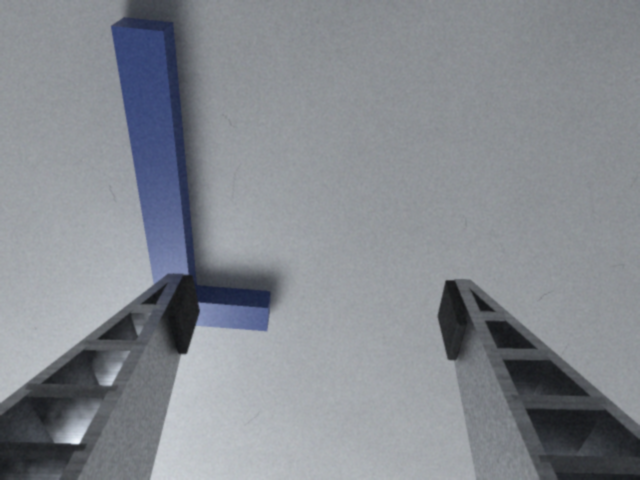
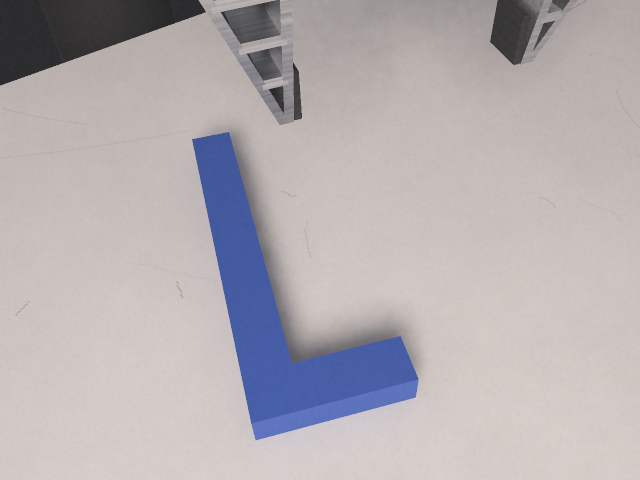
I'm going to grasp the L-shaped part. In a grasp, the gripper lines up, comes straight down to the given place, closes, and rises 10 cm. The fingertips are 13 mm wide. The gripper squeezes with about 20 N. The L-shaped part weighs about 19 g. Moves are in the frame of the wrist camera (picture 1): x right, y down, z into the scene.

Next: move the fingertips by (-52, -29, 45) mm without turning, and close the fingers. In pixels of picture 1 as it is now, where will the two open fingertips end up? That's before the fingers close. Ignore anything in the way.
(84, 198) and (263, 201)

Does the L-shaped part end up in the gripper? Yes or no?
Yes

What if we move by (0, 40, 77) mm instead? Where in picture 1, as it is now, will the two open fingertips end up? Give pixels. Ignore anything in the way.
(244, 366) and (394, 370)

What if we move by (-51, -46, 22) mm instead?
(50, 135) and (255, 138)

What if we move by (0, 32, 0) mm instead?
(196, 416) and (441, 422)

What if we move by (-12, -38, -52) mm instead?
(28, 79) and (448, 85)

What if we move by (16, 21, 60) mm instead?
(278, 328) and (443, 332)

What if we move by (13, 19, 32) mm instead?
(261, 339) and (456, 343)

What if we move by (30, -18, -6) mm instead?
(308, 222) and (565, 227)

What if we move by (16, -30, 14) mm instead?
(264, 185) and (483, 188)
